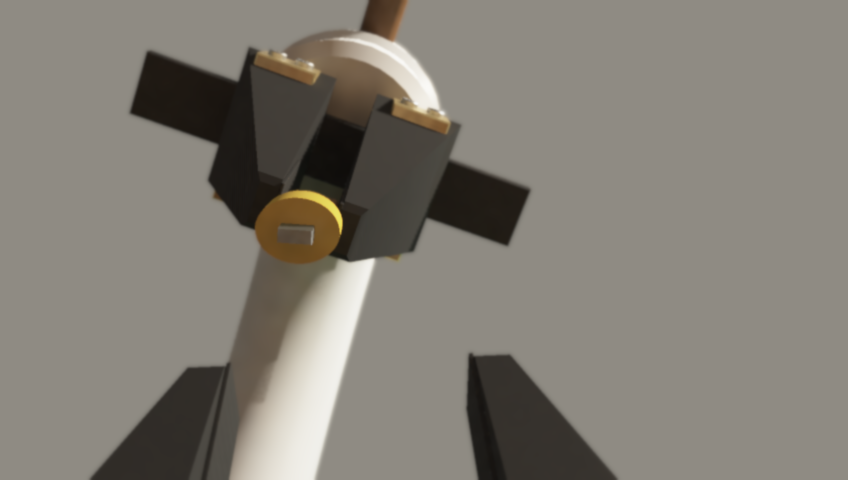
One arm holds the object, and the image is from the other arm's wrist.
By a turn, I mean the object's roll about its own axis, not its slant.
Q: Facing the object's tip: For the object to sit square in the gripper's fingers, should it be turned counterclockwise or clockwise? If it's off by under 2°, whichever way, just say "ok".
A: Clockwise
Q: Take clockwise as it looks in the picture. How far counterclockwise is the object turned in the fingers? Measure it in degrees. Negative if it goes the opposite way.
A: 15
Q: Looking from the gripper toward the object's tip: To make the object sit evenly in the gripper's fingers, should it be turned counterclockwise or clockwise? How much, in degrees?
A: Counterclockwise, 15°
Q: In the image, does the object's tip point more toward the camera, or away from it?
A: Toward
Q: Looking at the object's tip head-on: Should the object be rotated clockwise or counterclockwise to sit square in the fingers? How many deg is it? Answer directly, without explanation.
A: Clockwise, 15°
